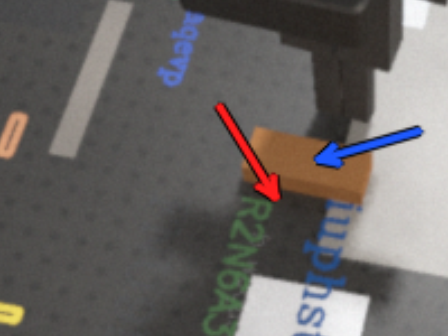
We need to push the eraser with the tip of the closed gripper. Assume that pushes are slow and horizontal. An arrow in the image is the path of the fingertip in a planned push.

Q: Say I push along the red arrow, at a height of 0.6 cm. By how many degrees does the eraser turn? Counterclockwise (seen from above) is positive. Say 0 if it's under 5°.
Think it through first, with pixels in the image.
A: The push goes from (219, 106) to (275, 196).
In the image, it goes mostly down.
The center of mass is at (308, 166).
The push's line passes left of the center of mass.
Pushing down, left of the center of mass, turns it counterclockwise.
Answer: 44
